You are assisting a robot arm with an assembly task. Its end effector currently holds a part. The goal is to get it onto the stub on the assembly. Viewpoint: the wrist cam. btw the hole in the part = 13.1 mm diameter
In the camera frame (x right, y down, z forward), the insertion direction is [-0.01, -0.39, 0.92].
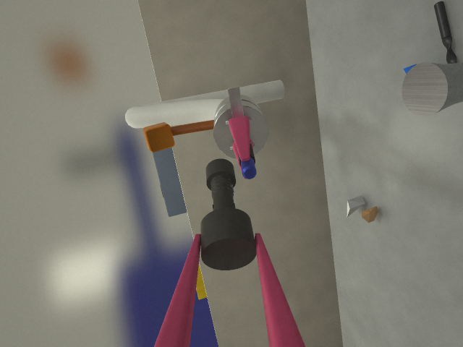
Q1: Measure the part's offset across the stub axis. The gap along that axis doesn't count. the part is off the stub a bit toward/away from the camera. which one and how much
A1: toward, 12 mm

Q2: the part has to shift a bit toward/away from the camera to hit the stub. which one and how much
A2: away, 12 mm

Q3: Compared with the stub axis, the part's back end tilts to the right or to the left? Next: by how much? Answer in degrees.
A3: 3 deg right

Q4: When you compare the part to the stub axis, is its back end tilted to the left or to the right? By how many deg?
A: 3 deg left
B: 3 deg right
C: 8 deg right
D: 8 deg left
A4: B

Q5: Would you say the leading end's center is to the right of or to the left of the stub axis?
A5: left

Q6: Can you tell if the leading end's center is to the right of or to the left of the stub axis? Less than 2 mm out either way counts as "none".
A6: left

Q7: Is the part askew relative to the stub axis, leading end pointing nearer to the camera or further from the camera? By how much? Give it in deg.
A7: 18 deg nearer

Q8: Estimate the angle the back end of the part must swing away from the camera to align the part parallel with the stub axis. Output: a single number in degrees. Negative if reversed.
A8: -18
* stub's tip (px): [249, 173]
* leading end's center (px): [219, 169]
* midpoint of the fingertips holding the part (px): [227, 237]
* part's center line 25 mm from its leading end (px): [222, 191]
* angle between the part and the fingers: 18 deg
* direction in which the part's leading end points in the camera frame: [-0.09, -0.65, 0.75]
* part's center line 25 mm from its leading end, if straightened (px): [219, 182]
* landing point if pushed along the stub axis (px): [220, 163]
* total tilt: 18 deg
